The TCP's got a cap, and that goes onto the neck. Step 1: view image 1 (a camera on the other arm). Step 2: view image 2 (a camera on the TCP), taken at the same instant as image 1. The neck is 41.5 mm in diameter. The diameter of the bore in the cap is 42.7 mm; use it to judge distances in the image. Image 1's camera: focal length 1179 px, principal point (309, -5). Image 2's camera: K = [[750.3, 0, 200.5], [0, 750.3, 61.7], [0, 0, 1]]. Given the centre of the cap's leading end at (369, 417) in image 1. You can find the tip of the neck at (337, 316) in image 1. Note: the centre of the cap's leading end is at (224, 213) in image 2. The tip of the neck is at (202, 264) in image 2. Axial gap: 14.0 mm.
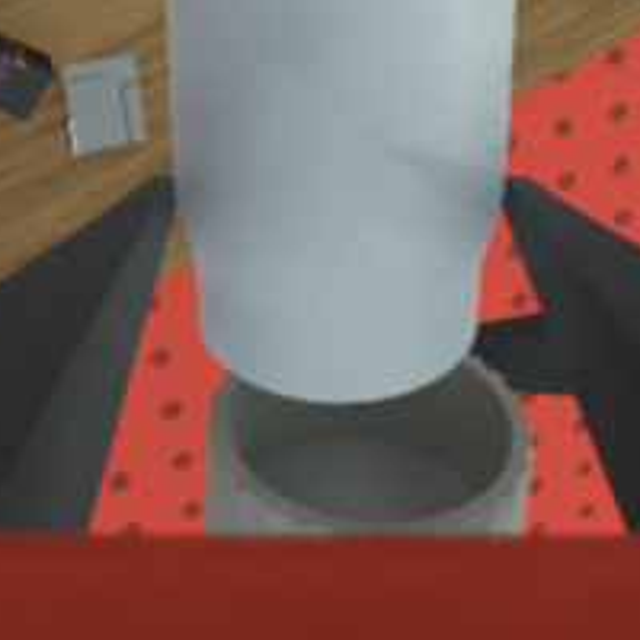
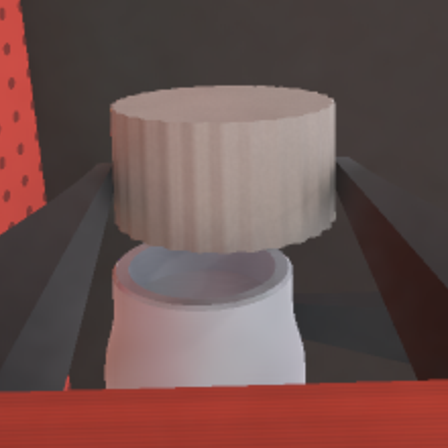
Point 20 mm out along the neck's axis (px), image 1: (336, 426)
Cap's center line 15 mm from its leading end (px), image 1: (363, 497)
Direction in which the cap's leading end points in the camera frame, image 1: [0.04, -0.95, -0.32]
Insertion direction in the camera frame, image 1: [0.00, -0.95, -0.32]
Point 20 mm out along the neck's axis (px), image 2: (199, 181)
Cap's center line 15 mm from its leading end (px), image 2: (223, 147)
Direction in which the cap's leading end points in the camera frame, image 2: [0.03, 0.99, 0.11]
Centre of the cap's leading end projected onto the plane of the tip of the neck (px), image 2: (226, 273)
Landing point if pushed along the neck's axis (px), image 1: (370, 338)
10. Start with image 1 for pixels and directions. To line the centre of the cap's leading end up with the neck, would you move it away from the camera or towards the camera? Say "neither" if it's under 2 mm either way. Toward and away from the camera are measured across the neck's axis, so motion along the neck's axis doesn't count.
Away
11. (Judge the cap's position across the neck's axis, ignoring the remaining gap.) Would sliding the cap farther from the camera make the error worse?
No
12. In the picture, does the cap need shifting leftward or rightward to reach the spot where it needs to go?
It needs shifting leftward.
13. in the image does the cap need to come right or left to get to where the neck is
left
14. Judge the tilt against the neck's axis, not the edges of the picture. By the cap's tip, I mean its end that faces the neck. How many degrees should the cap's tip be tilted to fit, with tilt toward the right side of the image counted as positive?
-2.5°
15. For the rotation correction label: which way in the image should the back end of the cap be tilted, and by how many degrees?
Right, 2.5°
